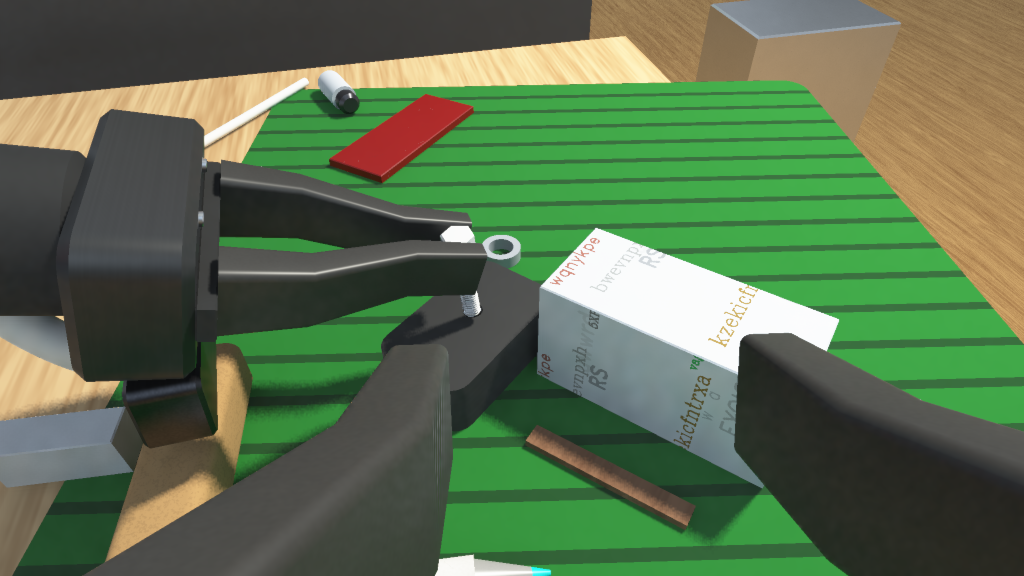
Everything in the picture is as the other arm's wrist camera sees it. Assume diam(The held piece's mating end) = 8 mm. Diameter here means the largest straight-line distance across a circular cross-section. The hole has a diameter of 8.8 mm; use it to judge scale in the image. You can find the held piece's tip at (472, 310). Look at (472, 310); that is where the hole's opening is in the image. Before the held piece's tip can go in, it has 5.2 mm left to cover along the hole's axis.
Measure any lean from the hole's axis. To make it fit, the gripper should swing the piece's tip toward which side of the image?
Left
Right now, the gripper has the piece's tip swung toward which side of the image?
Right
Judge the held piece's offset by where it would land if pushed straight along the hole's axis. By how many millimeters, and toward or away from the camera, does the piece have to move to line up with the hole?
6 mm away from the camera.
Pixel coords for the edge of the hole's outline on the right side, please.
(481, 309)
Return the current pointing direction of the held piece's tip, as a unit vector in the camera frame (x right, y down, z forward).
[0.10, 0.72, 0.69]
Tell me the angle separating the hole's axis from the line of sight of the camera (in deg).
45.6
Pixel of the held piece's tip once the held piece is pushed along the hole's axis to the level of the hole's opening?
(472, 318)
